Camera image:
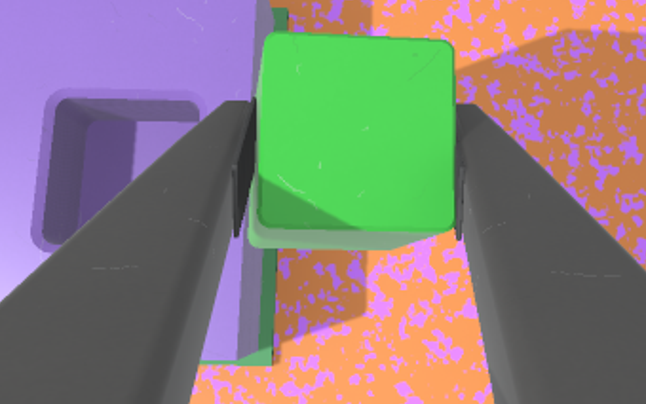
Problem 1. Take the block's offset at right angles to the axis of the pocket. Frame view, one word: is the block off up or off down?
down

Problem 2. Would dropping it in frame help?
No

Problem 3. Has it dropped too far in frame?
Yes

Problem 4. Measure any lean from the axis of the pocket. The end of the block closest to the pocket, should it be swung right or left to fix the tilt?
It should be swung right.

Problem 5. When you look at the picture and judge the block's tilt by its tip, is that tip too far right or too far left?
The tip is too far left.

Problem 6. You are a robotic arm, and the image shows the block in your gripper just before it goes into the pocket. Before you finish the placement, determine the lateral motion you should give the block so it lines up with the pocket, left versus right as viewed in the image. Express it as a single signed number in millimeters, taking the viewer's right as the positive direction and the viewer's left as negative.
-42.4 mm
